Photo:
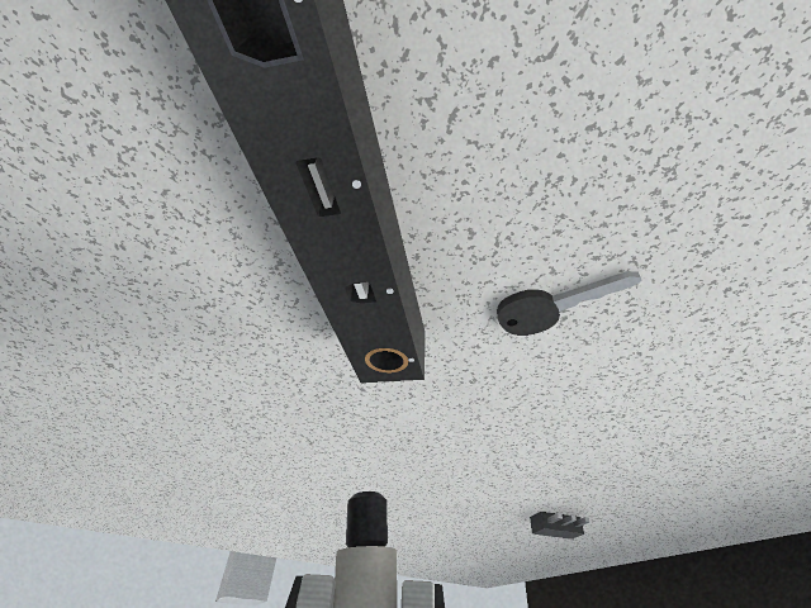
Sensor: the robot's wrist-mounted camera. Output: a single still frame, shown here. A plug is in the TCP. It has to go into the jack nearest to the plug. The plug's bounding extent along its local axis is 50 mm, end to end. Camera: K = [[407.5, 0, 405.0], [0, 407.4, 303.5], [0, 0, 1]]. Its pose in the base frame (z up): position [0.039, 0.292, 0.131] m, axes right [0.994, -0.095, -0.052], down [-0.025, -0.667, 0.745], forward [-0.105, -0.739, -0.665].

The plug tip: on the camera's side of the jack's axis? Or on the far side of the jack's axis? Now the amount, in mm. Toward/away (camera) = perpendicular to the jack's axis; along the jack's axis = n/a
Far side, 4.7 mm

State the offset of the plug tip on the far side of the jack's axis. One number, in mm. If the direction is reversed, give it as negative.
4.7

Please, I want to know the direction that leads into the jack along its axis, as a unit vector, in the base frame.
[0.00, 0.00, -1.00]

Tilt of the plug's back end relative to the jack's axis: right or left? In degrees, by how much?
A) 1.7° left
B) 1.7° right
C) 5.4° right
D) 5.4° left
C

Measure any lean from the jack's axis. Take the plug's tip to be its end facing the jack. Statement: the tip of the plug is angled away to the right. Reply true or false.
false

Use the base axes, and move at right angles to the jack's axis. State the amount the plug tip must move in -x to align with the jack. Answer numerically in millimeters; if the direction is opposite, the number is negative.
-2.5

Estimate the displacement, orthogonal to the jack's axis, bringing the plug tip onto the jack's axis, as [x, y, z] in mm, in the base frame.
[2.5, 4.3, 0.0]

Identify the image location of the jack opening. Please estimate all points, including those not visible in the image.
(386, 360)

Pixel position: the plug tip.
(367, 495)

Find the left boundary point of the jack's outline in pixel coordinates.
(369, 359)

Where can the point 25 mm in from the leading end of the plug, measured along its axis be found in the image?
(365, 602)

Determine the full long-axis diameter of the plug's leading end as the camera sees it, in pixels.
27 px

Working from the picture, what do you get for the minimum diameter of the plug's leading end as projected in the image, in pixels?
7 px

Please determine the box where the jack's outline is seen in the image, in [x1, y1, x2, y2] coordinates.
[369, 350, 403, 370]

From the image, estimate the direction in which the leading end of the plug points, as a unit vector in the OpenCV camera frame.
[-0.04, -0.78, 0.63]

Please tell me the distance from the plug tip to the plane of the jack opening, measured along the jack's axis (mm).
43.4 mm

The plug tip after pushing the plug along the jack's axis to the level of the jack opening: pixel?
(381, 367)
